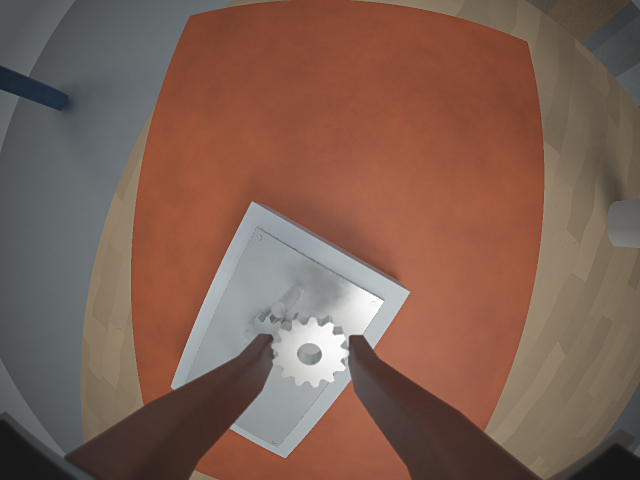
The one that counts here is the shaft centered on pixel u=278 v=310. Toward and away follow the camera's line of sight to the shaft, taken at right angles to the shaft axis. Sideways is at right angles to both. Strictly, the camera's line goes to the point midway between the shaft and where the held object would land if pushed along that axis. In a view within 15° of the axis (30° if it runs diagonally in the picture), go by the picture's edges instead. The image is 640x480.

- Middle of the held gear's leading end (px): (310, 344)
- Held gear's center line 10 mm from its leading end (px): (309, 351)
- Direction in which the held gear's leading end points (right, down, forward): [0.00, 0.03, 1.00]
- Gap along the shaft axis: 2 mm
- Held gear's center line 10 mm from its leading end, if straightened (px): (307, 352)
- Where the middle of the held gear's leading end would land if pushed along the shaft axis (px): (311, 342)
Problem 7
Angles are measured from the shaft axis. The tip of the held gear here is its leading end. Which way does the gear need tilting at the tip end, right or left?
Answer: Right
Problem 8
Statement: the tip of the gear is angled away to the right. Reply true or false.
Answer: false
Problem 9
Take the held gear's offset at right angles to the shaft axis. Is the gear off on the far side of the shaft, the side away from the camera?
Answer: Yes
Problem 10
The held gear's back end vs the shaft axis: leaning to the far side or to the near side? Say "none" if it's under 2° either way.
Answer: Near side
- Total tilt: 7°
